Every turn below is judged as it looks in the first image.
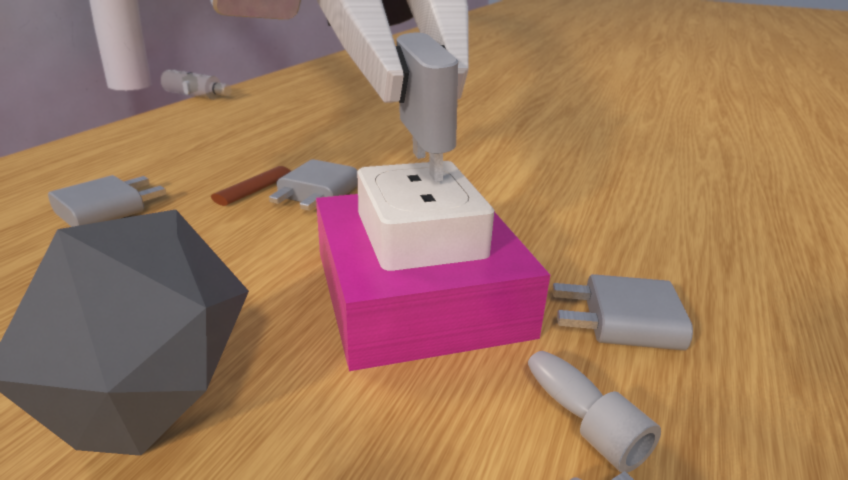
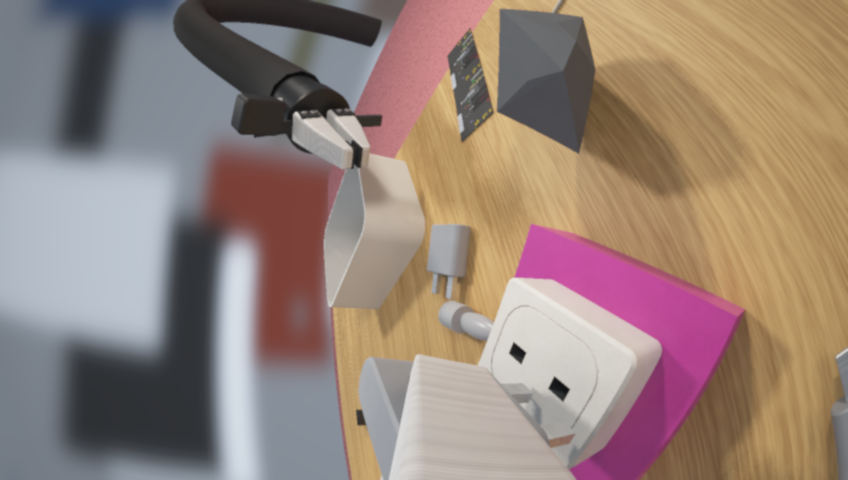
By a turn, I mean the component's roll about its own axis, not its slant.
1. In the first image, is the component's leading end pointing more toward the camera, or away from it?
Away
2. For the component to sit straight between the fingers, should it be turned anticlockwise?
No
